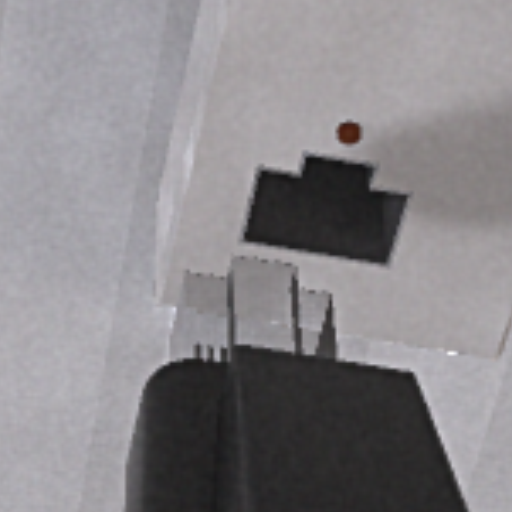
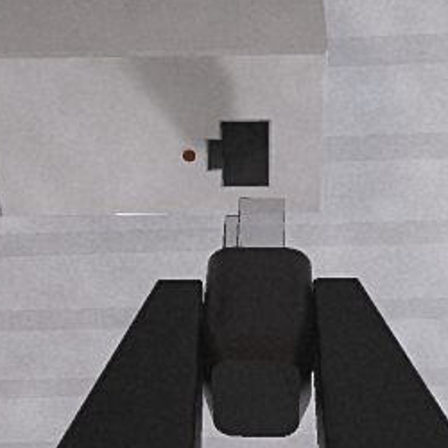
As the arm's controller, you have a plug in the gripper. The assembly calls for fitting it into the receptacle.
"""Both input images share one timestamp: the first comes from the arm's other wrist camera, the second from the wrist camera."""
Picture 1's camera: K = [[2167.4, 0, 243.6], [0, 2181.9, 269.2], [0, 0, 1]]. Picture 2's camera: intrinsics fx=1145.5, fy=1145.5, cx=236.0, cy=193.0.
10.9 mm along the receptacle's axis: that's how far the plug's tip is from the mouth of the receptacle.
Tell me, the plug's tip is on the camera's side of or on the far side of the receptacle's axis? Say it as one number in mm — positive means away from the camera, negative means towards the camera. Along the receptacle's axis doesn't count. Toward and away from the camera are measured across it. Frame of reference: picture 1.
1

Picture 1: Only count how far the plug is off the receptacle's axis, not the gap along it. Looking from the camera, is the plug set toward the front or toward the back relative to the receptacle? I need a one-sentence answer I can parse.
It is set toward the back.

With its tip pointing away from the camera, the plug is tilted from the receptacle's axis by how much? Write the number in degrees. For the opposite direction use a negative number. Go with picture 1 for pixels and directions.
2
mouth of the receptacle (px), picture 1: [324, 217]
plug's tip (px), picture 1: [250, 314]
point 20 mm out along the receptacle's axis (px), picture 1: [330, 378]
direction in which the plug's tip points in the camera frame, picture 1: [-0.03, -0.59, 0.81]
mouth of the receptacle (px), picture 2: [245, 154]
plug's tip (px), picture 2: [262, 227]
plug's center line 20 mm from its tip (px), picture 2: [259, 319]
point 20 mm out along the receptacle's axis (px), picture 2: [245, 238]
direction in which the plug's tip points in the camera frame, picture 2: [0.04, -0.59, 0.80]
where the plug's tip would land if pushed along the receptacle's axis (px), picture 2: [261, 183]
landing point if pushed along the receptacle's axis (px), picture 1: [250, 230]

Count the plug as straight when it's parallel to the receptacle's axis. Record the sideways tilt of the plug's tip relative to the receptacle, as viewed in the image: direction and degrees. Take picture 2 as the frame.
Right, 2°
